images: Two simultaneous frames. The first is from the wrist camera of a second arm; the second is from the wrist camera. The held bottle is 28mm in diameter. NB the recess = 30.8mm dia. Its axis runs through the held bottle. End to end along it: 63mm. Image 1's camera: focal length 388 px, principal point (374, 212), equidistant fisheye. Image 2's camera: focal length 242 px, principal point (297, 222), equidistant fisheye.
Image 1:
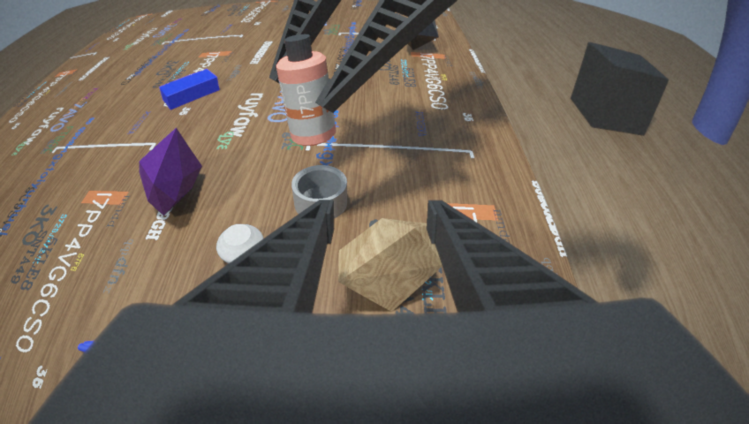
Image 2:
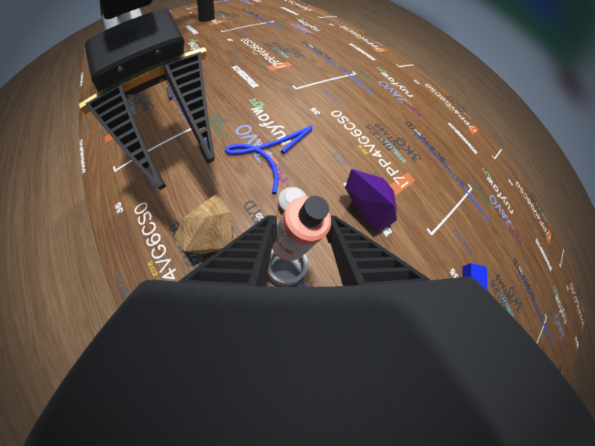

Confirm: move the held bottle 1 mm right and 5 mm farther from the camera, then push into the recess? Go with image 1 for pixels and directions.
No. Tilt the held bottle's upper end 6° right and 6° closer to the camera, pivoting on its lower end. Then make that move, and guide it straight in.
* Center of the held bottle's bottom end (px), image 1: (314, 135)
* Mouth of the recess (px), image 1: (319, 182)
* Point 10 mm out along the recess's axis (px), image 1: (318, 171)
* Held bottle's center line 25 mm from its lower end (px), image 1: (307, 99)
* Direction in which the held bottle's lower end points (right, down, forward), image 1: [0.08, 0.76, 0.65]
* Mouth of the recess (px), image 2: (287, 262)
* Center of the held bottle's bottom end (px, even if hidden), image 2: (288, 243)
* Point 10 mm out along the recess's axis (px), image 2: (288, 260)
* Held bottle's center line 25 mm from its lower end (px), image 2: (297, 231)
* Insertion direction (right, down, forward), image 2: [-0.13, 0.39, 0.91]
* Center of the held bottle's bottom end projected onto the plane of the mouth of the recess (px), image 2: (284, 257)
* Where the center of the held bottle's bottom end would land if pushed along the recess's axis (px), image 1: (317, 187)
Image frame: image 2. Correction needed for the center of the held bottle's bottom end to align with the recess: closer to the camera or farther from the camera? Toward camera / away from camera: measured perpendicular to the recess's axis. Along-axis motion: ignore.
Closer
